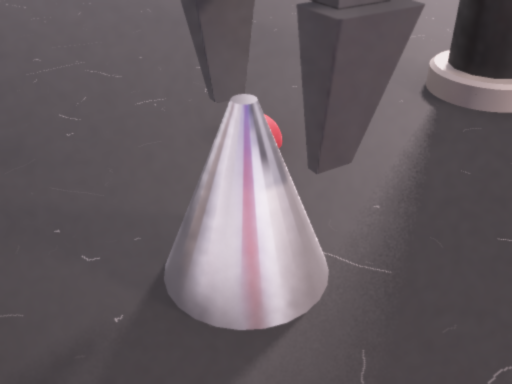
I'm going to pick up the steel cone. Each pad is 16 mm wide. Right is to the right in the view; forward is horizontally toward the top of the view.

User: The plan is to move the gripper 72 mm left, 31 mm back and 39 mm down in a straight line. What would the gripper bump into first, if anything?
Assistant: Nothing
